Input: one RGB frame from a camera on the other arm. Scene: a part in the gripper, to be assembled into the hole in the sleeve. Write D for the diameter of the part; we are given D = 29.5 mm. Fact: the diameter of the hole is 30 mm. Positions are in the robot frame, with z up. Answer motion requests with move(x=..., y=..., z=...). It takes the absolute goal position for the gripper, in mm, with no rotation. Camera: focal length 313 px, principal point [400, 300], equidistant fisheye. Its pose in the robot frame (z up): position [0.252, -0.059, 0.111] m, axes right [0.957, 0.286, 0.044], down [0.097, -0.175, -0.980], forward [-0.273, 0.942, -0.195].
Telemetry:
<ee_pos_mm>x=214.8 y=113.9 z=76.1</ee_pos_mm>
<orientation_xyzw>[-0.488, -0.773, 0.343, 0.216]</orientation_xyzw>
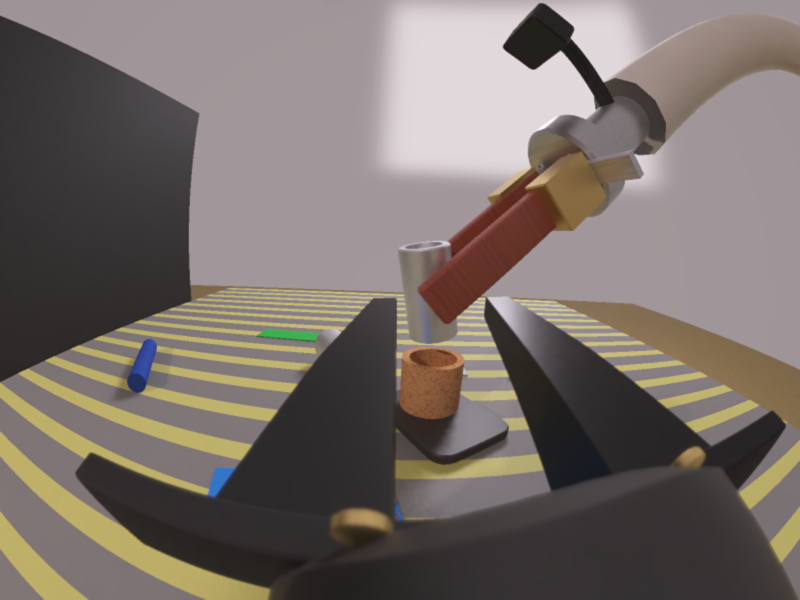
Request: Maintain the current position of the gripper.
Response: move(x=214.8, y=113.9, z=76.1)
